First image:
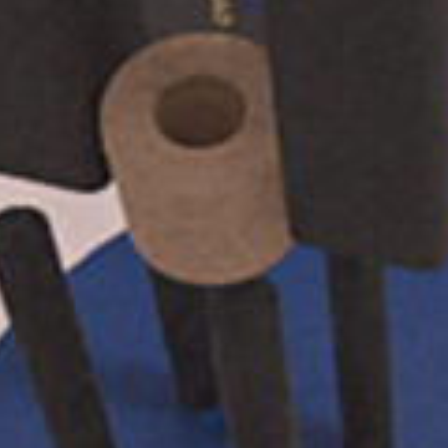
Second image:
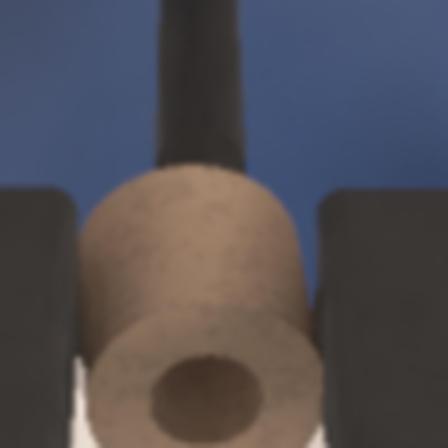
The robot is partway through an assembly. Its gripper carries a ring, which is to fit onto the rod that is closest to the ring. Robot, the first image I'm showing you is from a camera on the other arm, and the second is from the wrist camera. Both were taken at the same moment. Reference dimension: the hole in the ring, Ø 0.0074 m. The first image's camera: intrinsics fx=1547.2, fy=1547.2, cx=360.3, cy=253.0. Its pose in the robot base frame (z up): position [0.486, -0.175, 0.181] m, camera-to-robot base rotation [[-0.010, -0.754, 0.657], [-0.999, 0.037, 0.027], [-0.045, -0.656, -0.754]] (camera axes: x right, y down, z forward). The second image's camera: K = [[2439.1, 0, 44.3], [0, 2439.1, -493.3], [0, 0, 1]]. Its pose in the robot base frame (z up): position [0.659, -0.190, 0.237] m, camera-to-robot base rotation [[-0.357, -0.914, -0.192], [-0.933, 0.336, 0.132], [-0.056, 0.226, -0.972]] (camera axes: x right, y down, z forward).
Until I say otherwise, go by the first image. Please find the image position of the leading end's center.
(216, 207)

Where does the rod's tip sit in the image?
(240, 288)

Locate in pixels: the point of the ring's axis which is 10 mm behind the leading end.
(204, 140)

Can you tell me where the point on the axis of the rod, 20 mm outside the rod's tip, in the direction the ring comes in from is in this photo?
(214, 131)

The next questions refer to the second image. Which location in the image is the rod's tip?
(200, 182)

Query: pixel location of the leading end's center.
(186, 256)

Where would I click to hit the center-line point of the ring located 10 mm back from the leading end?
(200, 357)

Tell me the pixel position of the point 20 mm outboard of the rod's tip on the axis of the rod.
(202, 334)

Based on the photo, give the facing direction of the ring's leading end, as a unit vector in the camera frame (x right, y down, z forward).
[-0.04, -0.37, 0.93]

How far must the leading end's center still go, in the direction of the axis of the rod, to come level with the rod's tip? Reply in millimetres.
10.5 mm

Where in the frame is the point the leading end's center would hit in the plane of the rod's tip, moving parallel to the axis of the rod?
(186, 181)

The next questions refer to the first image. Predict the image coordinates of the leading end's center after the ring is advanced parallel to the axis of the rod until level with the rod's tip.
(229, 285)

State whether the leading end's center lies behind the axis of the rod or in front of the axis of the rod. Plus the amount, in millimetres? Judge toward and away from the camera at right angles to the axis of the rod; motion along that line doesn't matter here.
0.6 mm behind

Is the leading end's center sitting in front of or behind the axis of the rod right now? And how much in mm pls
0.6 mm behind

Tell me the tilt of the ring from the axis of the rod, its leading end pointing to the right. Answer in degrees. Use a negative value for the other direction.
0

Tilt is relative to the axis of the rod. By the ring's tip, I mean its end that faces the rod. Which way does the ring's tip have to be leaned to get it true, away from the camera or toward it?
Toward

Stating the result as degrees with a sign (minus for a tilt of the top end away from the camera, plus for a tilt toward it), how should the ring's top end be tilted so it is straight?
-10°

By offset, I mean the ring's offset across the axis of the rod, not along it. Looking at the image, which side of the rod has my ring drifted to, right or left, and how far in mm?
Left, 0.9 mm

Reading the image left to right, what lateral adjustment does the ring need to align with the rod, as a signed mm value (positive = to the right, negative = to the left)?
+0.9 mm

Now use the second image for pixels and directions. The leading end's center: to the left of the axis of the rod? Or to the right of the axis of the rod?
left
